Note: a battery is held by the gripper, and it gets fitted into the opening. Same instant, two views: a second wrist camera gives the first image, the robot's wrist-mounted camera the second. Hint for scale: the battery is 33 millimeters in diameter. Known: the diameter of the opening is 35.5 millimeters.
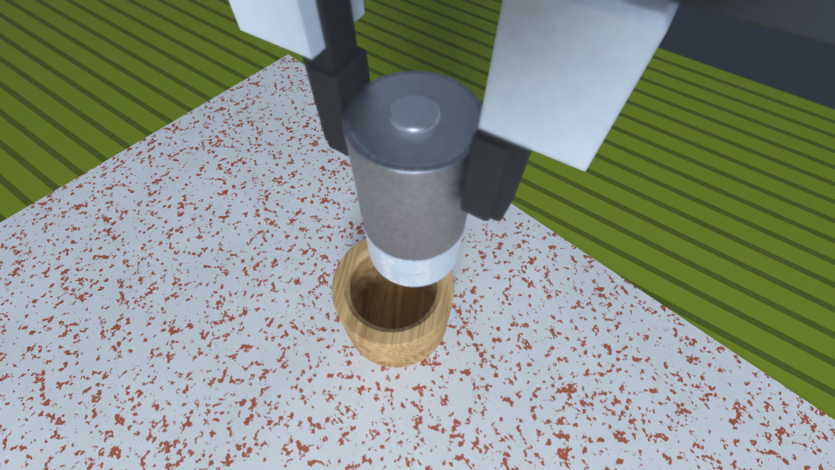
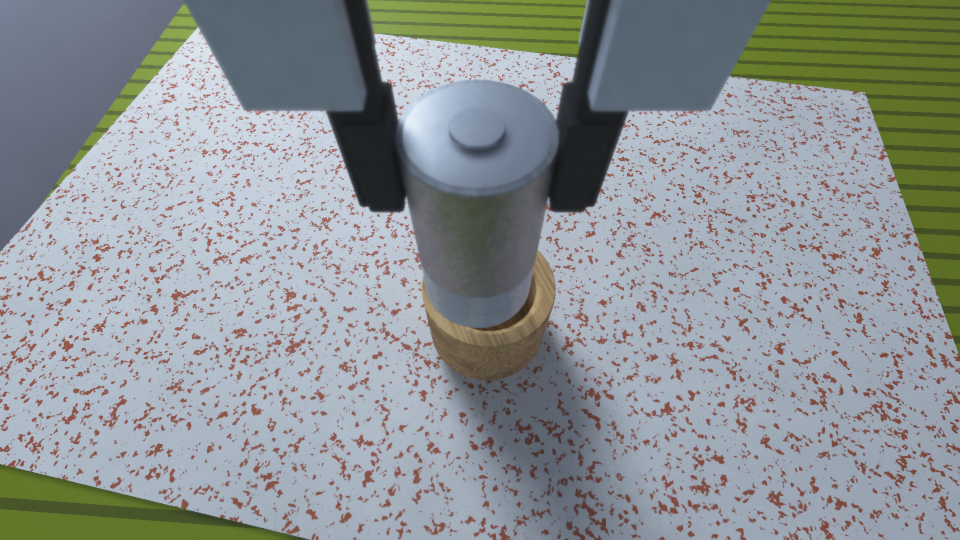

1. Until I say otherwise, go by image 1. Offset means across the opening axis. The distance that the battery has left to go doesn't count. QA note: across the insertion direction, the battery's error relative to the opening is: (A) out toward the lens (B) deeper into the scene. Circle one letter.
B
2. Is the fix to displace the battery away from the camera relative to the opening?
No
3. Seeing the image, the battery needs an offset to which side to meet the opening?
The left
